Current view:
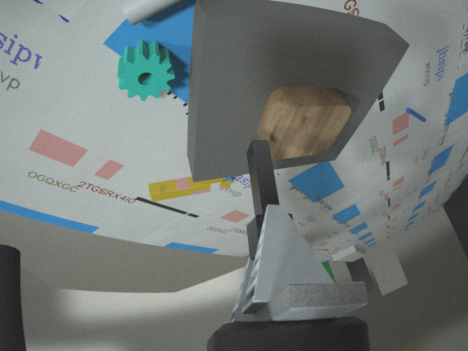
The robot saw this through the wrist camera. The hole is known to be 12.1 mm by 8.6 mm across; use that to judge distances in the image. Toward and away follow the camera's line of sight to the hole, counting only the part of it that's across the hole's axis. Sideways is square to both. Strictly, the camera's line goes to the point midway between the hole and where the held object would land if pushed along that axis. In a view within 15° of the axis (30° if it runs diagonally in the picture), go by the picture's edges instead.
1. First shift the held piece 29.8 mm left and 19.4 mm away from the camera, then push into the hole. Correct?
No. That move goes the wrong way. Tilt the held piece's tail end 12 degrees right, pivoting on its tip. Shift the held piece 29.8 mm right and 19.4 mm away from the camera. Then slide it straight in.
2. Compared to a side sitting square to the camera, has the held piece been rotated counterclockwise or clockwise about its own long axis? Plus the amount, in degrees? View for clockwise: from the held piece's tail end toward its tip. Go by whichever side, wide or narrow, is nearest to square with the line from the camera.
20 degrees clockwise
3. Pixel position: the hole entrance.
(306, 123)
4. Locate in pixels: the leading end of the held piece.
(256, 145)
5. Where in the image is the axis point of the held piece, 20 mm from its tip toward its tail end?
(262, 181)
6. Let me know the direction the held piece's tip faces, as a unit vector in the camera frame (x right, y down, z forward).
[-0.10, -0.90, 0.42]
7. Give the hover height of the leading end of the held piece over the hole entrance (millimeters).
11.7
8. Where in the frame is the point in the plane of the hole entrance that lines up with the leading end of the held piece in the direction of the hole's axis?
(249, 129)
